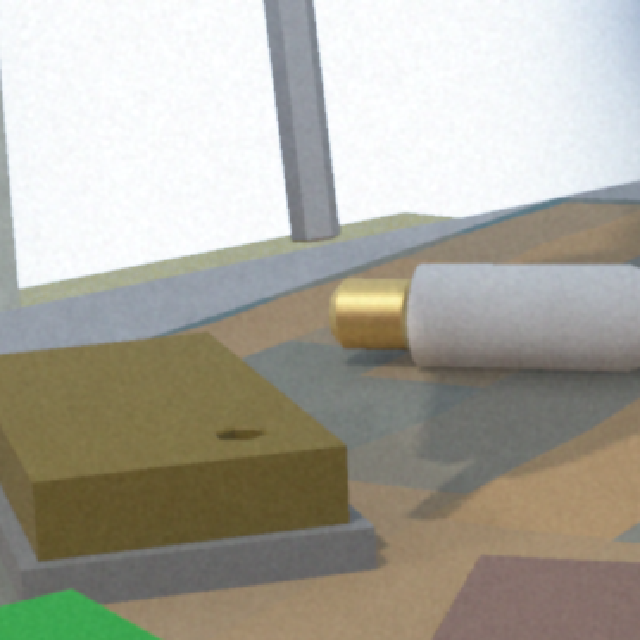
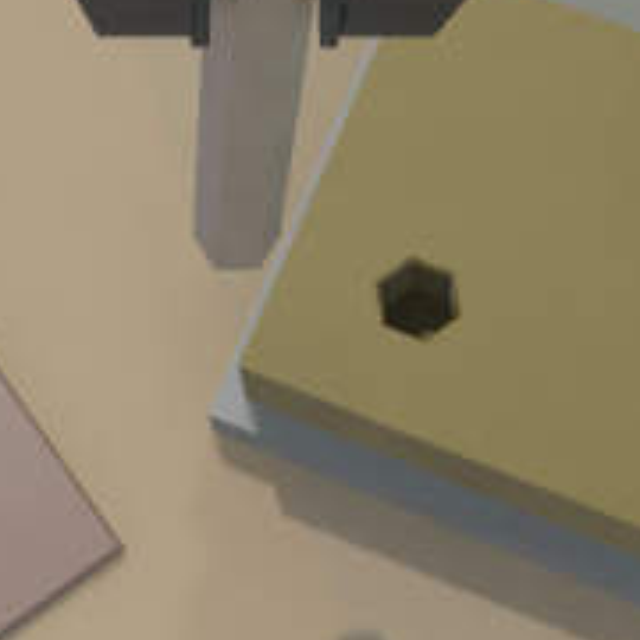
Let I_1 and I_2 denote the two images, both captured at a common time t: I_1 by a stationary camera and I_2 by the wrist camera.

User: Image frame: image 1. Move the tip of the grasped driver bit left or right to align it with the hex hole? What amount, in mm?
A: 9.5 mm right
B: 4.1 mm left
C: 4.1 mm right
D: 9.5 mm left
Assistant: D
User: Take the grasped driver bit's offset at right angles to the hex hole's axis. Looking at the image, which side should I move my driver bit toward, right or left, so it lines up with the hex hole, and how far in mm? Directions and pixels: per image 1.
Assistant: Left, 9.5 mm
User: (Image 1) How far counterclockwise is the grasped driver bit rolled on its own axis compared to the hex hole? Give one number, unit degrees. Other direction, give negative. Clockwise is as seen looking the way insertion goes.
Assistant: +23.9
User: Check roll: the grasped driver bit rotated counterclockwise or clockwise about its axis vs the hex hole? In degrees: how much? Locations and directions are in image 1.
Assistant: Counterclockwise, 23.9°
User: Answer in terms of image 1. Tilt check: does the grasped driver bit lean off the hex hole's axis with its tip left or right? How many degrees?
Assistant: Right, 4.0°
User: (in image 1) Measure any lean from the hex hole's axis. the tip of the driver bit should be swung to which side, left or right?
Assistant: left
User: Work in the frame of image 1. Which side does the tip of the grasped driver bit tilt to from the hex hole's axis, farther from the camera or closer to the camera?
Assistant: Closer
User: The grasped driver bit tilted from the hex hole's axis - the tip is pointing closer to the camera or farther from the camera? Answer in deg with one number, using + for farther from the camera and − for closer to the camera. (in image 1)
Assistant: -4.1
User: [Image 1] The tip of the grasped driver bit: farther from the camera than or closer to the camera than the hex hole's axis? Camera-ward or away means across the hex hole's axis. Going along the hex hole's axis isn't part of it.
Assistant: Closer
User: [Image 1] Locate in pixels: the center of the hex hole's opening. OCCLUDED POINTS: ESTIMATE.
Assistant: [240, 433]
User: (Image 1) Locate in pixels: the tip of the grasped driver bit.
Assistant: [316, 239]
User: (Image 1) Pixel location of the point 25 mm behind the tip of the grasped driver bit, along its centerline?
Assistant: [289, 7]
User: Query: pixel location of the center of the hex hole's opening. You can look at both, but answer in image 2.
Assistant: [418, 299]
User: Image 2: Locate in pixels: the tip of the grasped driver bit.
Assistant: [236, 236]
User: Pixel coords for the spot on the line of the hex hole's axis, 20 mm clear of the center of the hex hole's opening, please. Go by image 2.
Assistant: [419, 207]
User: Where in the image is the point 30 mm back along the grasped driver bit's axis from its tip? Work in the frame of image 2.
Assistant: [255, 45]
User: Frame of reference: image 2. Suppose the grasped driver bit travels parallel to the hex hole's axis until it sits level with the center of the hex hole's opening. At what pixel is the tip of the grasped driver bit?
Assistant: [257, 339]
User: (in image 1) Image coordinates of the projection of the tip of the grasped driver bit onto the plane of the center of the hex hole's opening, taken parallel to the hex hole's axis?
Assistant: [325, 446]
